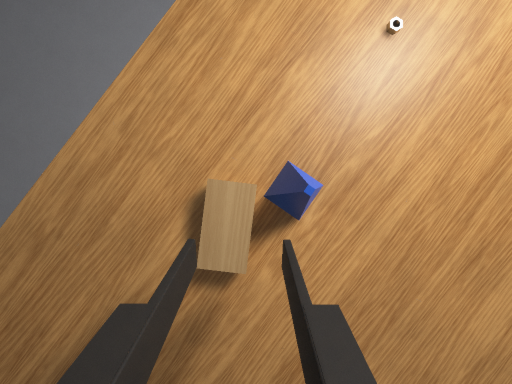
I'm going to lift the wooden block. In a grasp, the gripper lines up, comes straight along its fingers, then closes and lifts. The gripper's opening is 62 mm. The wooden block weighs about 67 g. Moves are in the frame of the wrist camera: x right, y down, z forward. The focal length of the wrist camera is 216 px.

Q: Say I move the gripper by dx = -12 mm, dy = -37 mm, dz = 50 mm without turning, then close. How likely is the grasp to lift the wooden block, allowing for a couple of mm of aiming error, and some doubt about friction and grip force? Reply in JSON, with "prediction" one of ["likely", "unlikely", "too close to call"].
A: {"prediction": "too close to call"}

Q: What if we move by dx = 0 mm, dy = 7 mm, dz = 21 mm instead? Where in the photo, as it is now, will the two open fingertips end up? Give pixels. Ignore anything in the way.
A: (203, 254) and (279, 254)

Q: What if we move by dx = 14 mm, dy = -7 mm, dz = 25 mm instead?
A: (221, 236) and (295, 237)

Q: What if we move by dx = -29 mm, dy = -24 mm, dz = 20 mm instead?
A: (167, 216) and (243, 217)

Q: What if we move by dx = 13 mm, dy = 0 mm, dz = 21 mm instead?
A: (219, 245) and (294, 246)

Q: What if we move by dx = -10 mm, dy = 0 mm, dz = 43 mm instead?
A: (198, 239) and (265, 240)

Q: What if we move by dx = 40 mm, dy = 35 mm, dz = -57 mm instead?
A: (248, 362) and (382, 363)

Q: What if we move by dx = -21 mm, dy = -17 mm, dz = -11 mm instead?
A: (161, 232) and (253, 233)
